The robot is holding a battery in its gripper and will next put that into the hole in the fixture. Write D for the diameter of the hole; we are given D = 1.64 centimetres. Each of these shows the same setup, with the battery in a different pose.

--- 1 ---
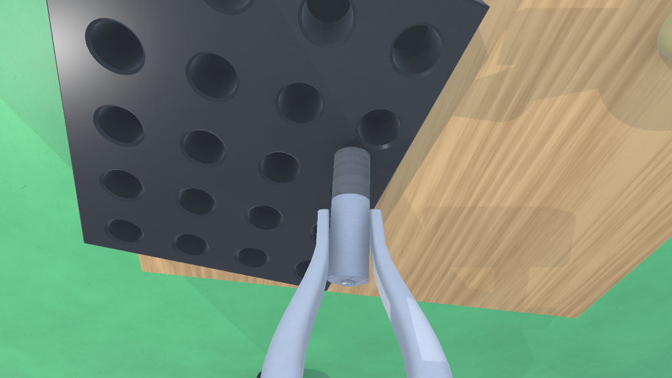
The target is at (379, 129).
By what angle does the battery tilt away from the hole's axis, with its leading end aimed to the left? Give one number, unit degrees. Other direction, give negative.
-6
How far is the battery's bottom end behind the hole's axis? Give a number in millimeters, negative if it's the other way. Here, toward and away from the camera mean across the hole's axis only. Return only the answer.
9.1
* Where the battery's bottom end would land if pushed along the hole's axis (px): (352, 152)
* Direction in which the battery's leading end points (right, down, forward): [0.05, -0.89, 0.46]

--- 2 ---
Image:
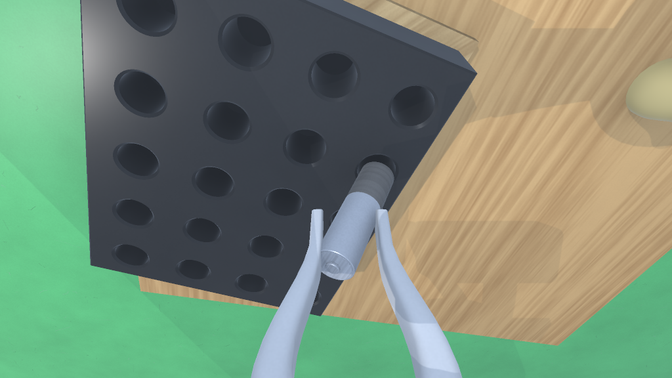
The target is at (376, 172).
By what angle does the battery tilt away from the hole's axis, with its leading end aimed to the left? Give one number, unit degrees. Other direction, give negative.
-21
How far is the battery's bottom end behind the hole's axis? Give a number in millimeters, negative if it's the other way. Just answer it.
-0.1
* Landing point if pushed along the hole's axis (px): (377, 171)
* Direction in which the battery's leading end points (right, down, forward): [0.36, -0.61, 0.70]

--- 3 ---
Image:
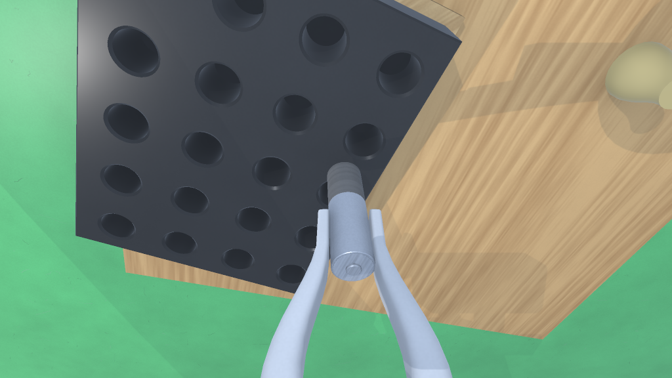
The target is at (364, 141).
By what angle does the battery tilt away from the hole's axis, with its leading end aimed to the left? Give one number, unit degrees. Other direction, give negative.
2
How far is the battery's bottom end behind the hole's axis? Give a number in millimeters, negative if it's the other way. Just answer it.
9.2
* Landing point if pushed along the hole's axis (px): (343, 161)
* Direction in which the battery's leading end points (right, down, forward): [-0.04, -0.61, 0.79]

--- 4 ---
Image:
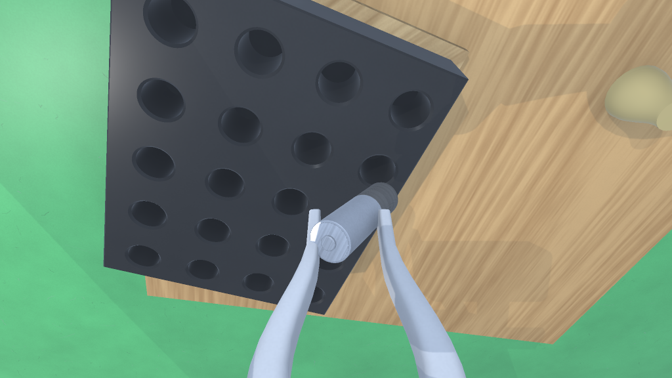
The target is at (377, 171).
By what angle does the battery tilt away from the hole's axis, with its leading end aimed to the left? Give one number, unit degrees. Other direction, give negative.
-22
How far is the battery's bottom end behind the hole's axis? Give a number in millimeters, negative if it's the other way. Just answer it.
3.8
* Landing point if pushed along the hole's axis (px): (378, 178)
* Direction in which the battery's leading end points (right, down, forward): [0.44, -0.25, 0.86]

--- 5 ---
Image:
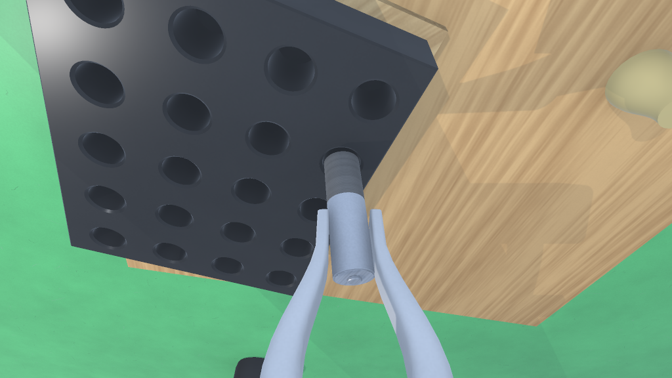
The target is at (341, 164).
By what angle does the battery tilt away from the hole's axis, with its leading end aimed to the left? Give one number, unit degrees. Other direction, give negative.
6
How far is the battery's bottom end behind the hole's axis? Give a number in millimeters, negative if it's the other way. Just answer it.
-3.4
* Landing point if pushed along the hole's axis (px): (341, 158)
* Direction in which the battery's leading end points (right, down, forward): [-0.08, -0.80, 0.59]

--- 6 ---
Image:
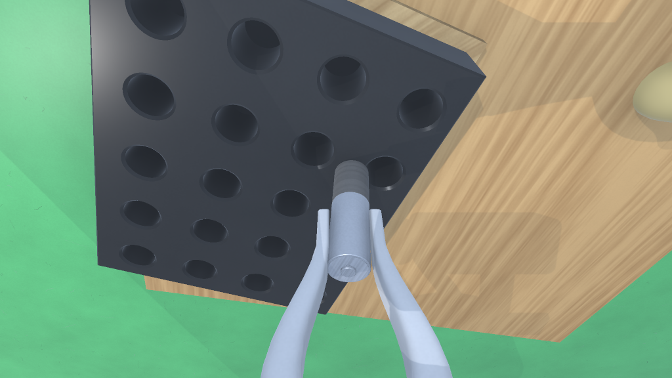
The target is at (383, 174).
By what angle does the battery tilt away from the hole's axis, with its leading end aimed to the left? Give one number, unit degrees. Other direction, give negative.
-3
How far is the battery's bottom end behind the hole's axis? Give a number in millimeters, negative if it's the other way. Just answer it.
-2.7
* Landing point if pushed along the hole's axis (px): (351, 172)
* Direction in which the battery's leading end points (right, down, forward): [0.05, -0.64, 0.76]

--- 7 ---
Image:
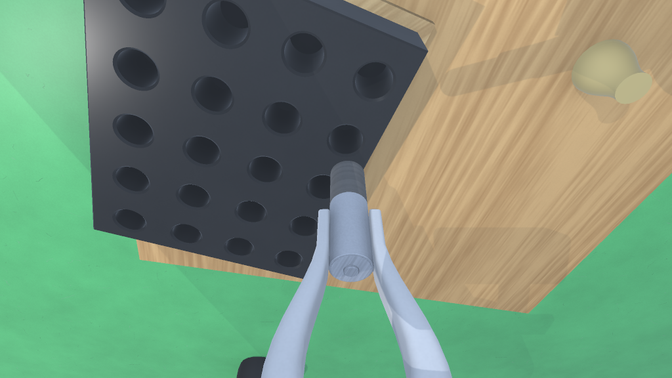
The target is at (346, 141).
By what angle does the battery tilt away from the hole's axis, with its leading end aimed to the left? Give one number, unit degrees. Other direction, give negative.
0
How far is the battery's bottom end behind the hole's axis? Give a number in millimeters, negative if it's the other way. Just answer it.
0.0
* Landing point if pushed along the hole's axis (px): (346, 141)
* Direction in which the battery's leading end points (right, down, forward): [0.00, -0.63, 0.77]
